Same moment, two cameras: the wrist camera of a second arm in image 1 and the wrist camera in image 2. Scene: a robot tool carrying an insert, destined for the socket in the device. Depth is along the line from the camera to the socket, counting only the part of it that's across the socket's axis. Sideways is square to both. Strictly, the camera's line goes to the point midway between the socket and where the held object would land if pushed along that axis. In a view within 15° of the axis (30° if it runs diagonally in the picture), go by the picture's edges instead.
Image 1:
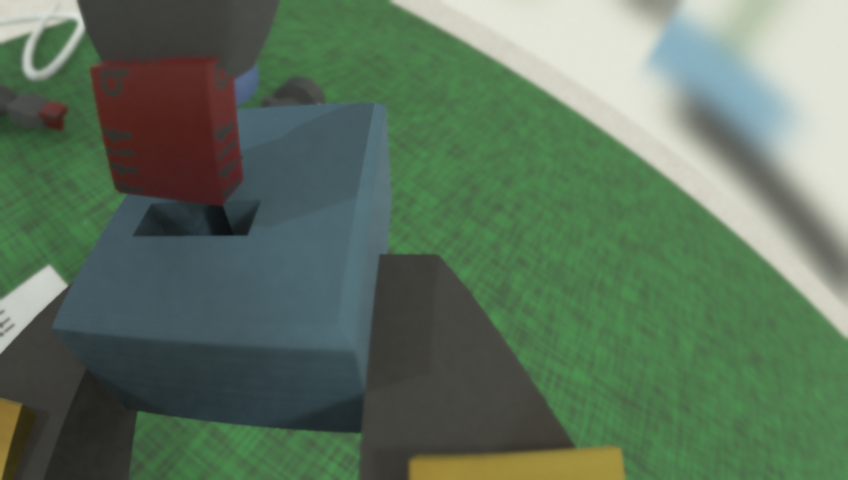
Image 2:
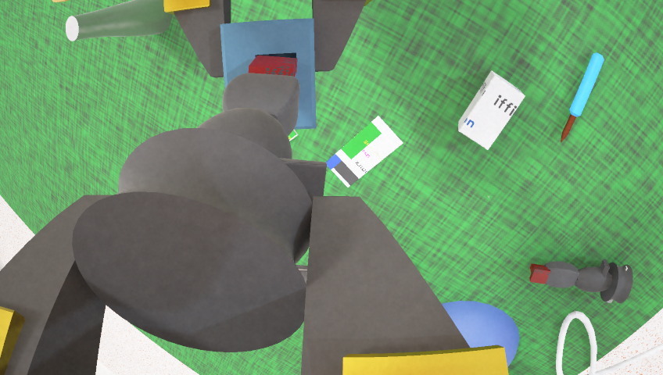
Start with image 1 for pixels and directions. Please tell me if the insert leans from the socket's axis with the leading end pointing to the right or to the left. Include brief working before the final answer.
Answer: Leading end at (197, 169)
10 mm back along its center line: (185, 79)
If it were straight, that would be at (171, 86)
The difference has a component of 16.1 px to the right
At about 10.16 px/mm, that's 16.1 / 10.16 = 1.6 mm
Its back end leans asin(1.6 / 10) = 9° that way, so its leading end points to the left
So: left
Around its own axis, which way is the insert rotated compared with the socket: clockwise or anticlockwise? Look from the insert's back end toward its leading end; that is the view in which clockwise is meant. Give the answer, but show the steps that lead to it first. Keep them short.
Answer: Across its leading end, its midline runs from (152, 165) to (249, 174)
Matched to the socket, that would run from (149, 168) to (251, 171)
So it's rolled about 6° clockwise
So: clockwise
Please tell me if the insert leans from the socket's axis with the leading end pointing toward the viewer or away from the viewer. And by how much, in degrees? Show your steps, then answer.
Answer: If it were straight, the insert would be seen about 59° from end-on
It's seen about 64° from end-on
Its back end leans 64 - 59 = 5° away from the viewer, so its leading end points toward the viewer
So: 5 degrees toward
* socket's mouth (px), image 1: (207, 192)
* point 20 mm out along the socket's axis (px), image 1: (155, 20)
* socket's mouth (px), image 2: (276, 73)
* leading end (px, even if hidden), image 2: (276, 75)
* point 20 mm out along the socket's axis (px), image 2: (271, 83)
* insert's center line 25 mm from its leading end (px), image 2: (262, 102)
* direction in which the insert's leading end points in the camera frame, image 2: [0.01, -0.58, 0.82]
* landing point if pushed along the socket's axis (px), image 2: (277, 73)
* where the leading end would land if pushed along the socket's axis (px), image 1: (206, 192)
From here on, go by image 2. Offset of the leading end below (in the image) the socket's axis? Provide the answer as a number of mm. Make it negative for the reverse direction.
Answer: 0.0
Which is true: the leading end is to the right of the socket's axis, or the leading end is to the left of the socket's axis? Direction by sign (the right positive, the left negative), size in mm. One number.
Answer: 0.2
